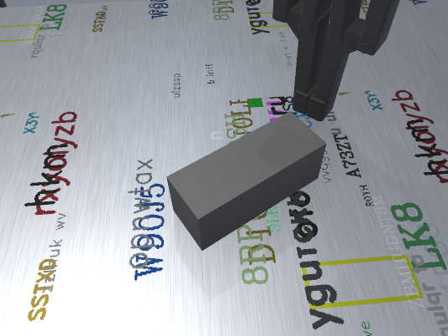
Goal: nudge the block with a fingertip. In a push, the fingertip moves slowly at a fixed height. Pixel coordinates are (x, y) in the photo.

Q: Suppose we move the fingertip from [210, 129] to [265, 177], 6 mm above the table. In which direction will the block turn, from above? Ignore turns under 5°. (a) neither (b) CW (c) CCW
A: b
